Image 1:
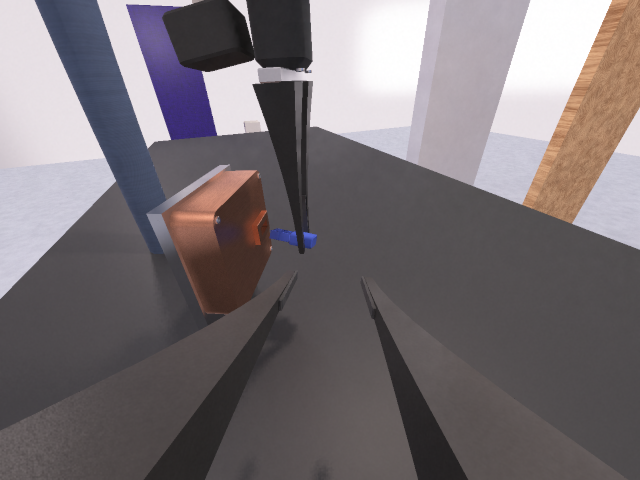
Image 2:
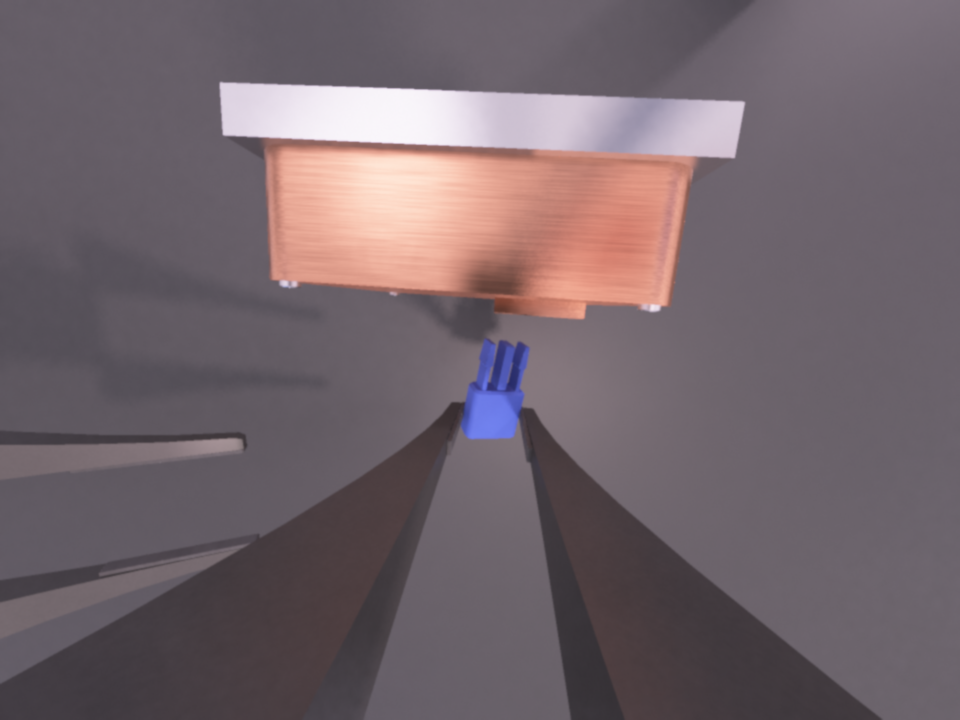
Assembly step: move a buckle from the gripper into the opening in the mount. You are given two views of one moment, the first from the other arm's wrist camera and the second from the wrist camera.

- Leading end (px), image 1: [273, 233]
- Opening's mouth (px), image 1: [264, 227]
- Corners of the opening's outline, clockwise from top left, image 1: [266, 218], [267, 226], [262, 235], [260, 228]
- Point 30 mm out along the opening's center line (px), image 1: [296, 227]
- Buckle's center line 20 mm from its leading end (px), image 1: [294, 237]
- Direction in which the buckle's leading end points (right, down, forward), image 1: [-0.97, -0.20, 0.14]
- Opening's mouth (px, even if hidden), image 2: [535, 315]
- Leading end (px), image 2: [507, 342]
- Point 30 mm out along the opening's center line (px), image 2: [527, 395]
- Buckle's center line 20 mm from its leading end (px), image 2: [496, 391]
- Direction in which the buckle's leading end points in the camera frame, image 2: [0.19, -0.93, -0.30]
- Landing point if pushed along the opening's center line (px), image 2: [509, 313]
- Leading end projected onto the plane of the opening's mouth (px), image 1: [261, 232]
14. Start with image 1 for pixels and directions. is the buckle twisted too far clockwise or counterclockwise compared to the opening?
clockwise
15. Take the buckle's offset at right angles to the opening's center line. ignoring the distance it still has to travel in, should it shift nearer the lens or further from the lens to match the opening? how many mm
further from the lens, 7.8 mm
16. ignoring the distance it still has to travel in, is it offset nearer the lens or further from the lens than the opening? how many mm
nearer the lens, 7.8 mm
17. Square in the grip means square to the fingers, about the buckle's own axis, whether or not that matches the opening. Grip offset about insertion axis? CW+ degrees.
+23°
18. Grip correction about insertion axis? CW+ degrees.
-23°
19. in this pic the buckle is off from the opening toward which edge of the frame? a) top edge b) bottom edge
b
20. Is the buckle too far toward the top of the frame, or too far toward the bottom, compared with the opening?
Too far toward the bottom
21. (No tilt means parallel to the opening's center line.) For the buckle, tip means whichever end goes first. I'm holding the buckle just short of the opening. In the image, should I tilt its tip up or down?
Down
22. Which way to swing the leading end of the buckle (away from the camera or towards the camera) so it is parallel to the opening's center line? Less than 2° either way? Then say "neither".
Towards
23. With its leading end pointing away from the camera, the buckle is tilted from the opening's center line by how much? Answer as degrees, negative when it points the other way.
3
